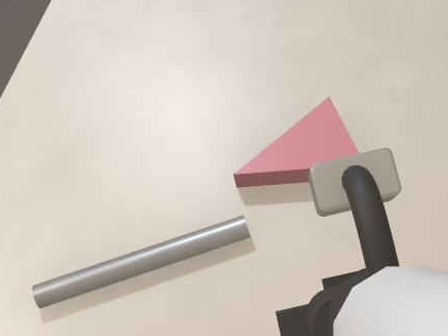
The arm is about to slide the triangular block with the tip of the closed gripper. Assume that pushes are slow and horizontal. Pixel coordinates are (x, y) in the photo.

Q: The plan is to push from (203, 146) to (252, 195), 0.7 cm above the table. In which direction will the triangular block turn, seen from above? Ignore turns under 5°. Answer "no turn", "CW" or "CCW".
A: CCW
